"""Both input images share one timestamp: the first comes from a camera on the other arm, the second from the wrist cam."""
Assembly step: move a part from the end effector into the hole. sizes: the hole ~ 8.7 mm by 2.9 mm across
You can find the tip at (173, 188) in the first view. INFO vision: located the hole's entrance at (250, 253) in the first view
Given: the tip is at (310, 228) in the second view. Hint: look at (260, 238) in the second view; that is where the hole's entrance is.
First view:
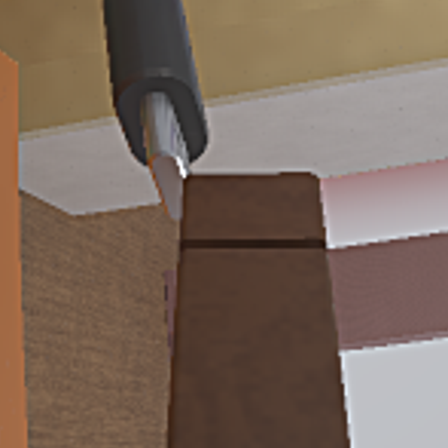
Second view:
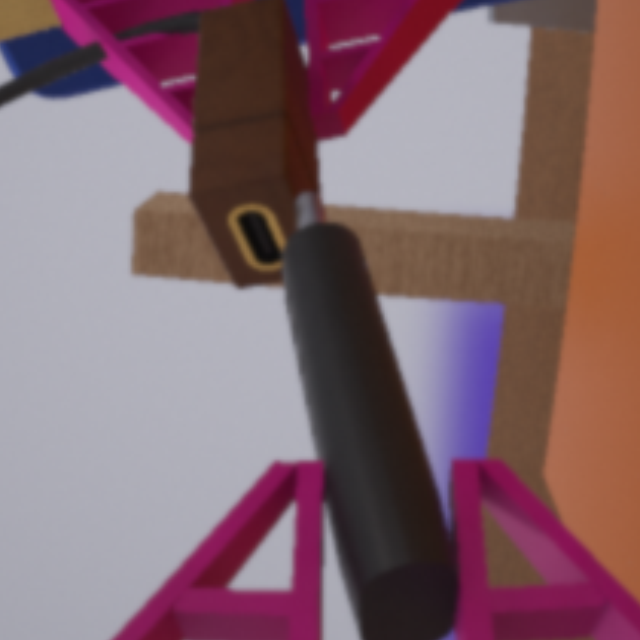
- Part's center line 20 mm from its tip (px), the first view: (147, 26)
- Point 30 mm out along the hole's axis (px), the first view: (245, 65)
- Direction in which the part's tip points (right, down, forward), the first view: [0.16, 0.70, -0.69]
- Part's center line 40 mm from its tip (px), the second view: (403, 592)
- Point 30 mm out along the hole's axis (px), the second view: (264, 523)
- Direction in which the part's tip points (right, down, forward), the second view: [-0.16, -0.51, 0.85]
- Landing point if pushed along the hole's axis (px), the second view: (309, 201)
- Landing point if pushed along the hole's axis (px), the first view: (171, 213)
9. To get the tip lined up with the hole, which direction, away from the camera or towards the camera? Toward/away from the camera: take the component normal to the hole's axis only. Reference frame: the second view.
Away
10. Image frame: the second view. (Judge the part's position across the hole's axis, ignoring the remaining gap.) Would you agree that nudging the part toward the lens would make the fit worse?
Yes
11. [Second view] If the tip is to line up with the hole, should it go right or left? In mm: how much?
Left, 4.8 mm
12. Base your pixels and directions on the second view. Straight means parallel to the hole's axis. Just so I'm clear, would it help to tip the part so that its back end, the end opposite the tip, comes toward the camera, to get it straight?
No
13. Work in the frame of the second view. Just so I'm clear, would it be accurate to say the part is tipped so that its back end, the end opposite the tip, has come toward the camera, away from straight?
Yes
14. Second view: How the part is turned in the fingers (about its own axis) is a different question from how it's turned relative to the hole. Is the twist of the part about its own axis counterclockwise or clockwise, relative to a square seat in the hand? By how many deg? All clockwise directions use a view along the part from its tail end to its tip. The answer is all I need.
Counterclockwise, 1°
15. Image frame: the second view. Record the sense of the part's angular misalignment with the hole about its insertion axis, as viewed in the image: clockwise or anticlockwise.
clockwise
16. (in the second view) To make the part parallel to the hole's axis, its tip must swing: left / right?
Right
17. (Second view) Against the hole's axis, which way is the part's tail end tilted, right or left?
Right
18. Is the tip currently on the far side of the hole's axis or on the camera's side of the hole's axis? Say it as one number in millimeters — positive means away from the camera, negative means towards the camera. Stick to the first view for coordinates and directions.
-3.6
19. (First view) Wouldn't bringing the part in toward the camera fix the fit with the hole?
No
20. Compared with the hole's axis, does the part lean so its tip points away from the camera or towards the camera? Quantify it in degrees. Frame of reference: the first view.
Away, 12°
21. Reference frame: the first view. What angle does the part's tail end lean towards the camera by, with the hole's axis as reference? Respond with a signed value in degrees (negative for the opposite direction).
12
